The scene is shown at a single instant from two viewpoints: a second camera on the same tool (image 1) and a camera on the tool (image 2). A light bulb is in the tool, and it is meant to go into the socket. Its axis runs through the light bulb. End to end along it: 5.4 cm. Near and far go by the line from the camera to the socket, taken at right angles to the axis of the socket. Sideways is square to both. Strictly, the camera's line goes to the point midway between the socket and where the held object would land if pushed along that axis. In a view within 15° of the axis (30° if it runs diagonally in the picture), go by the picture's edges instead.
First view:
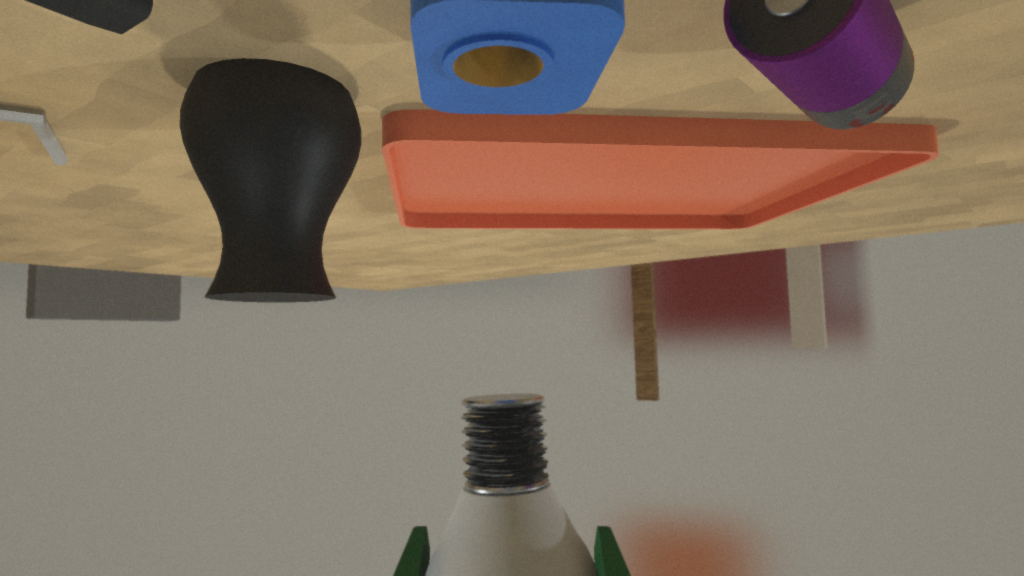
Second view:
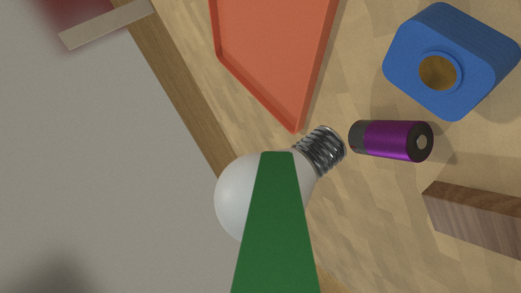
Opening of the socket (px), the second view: (436, 73)
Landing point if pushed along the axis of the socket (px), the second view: (428, 67)
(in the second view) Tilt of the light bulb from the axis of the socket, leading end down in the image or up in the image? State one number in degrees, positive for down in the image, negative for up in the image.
-0.7
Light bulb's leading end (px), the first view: (502, 397)
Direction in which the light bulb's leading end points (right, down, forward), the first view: [-0.05, -0.99, 0.10]
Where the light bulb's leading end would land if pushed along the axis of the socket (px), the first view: (495, 78)
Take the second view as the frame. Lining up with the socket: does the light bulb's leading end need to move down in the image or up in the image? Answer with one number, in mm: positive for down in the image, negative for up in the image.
4.6
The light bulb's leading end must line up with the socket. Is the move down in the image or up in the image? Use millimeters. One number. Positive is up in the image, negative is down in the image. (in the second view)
-4.6
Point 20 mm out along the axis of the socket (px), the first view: (500, 165)
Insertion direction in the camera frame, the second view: [0.78, -0.54, 0.32]
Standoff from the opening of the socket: 65.2 mm
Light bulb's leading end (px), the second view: (331, 141)
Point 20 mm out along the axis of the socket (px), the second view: (410, 94)
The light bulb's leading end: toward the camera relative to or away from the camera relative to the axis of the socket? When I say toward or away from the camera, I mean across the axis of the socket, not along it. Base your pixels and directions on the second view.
Away
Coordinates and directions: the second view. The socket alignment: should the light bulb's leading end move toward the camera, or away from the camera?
Toward
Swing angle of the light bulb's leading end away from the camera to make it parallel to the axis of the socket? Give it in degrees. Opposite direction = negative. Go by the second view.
1.3
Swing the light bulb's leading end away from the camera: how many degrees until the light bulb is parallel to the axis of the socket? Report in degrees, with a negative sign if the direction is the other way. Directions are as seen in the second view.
1.3
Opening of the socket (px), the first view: (498, 67)
